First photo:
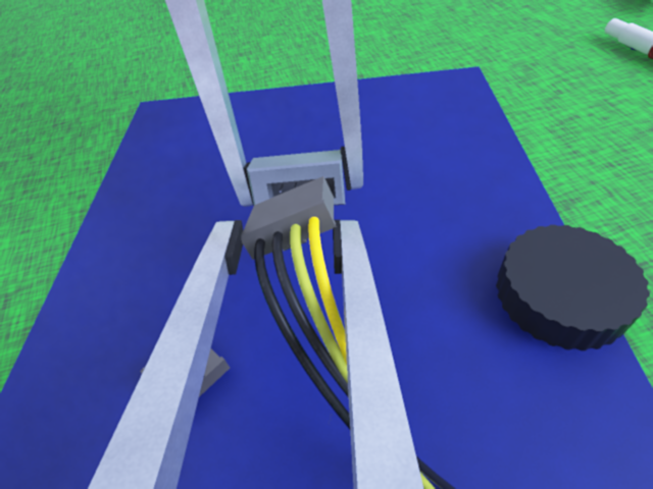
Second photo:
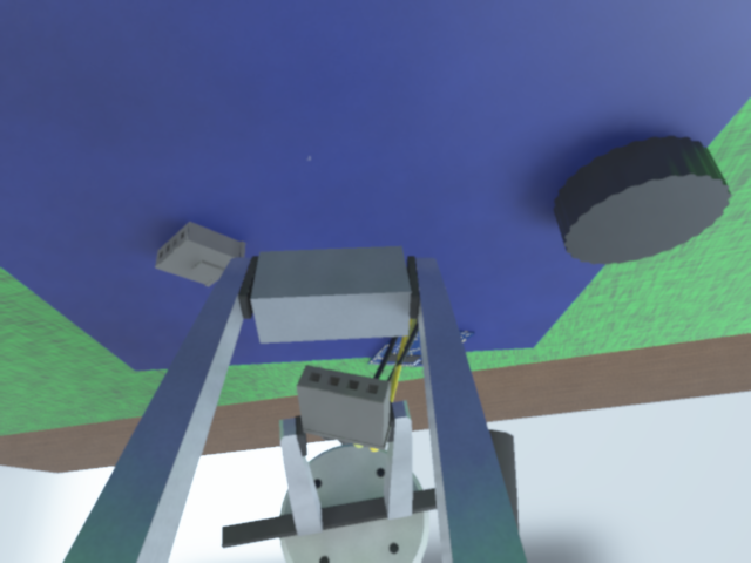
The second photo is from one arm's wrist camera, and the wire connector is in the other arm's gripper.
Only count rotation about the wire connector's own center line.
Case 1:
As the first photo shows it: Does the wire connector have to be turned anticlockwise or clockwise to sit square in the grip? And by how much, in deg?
clockwise, 24°

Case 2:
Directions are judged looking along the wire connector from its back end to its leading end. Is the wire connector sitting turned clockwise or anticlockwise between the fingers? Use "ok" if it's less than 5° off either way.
anticlockwise
